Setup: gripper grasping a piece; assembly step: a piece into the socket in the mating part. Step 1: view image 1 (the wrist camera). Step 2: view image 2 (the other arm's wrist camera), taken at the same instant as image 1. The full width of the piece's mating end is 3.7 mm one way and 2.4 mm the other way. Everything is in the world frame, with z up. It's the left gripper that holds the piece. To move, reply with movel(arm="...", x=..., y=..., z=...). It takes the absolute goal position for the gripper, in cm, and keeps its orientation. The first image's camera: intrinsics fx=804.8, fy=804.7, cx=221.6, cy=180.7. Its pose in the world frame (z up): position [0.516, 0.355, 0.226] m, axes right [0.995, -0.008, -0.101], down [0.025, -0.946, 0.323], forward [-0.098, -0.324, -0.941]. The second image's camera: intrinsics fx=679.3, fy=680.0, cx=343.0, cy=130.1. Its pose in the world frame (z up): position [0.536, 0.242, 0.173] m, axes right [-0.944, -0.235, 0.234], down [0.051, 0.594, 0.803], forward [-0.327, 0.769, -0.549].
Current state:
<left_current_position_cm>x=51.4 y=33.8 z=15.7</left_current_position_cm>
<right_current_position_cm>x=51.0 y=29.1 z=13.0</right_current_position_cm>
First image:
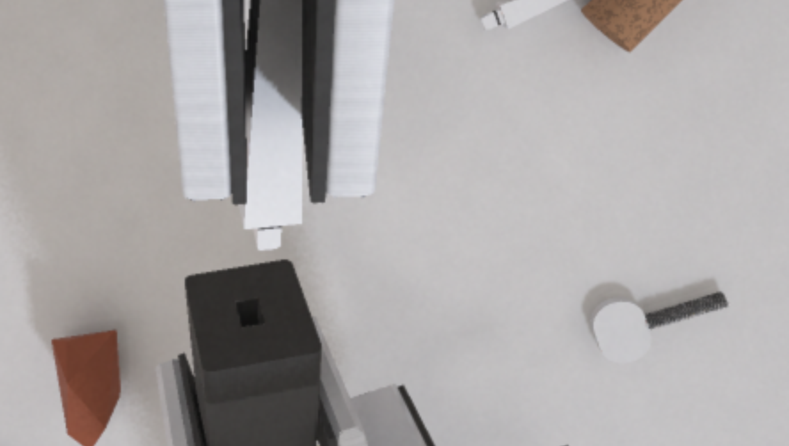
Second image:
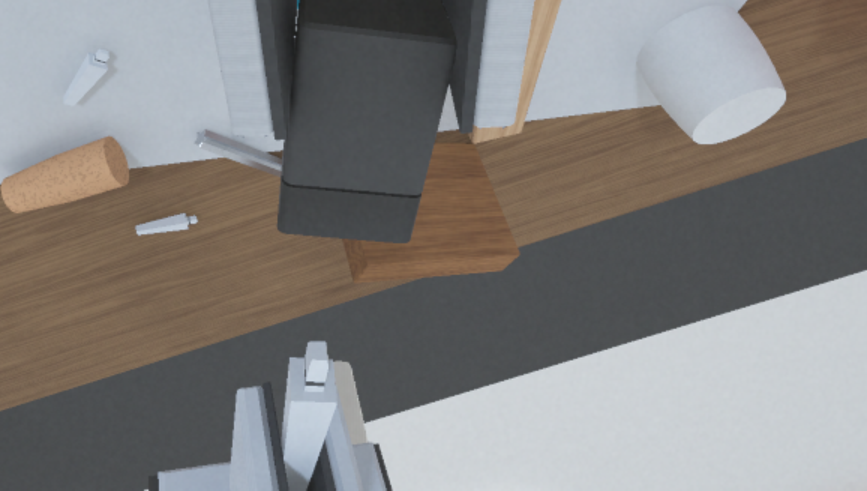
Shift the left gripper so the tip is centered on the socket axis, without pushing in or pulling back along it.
movel(arm="left", x=51.2, y=34.0, z=15.1)
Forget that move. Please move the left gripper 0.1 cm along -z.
movel(arm="left", x=51.4, y=33.8, z=15.6)
